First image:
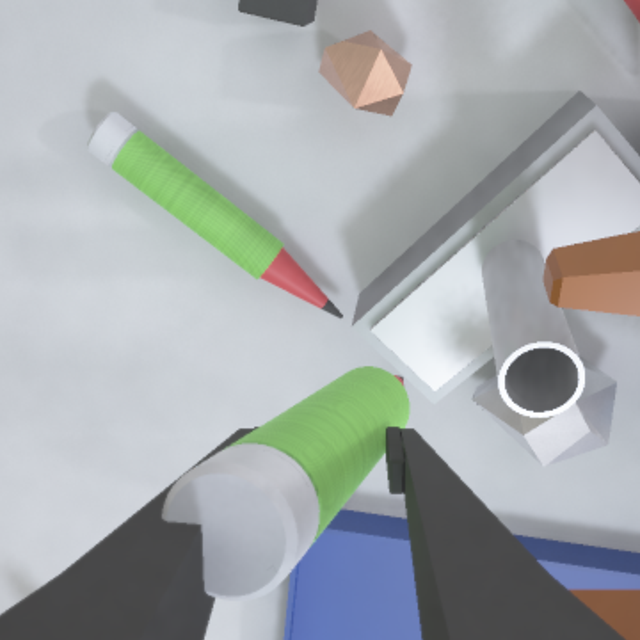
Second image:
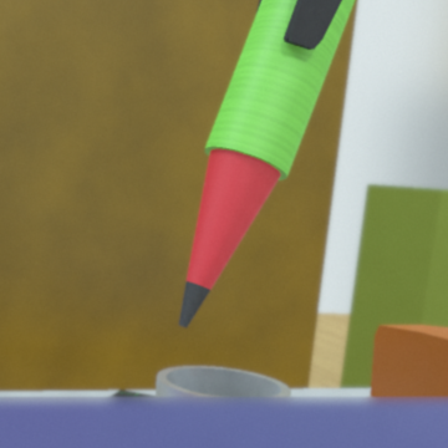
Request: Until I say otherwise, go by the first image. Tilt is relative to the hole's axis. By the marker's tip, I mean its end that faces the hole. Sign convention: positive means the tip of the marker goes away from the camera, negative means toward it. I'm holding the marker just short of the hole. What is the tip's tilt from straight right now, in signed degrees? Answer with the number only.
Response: 18.6
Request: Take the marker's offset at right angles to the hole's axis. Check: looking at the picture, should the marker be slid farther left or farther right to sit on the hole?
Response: Farther right
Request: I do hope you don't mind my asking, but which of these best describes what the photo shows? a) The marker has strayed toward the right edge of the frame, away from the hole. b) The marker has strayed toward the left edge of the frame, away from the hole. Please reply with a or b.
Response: b
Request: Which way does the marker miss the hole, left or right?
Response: left
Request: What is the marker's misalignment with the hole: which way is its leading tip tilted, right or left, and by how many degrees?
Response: Right, 6.4 degrees
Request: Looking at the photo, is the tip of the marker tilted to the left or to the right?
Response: To the right.
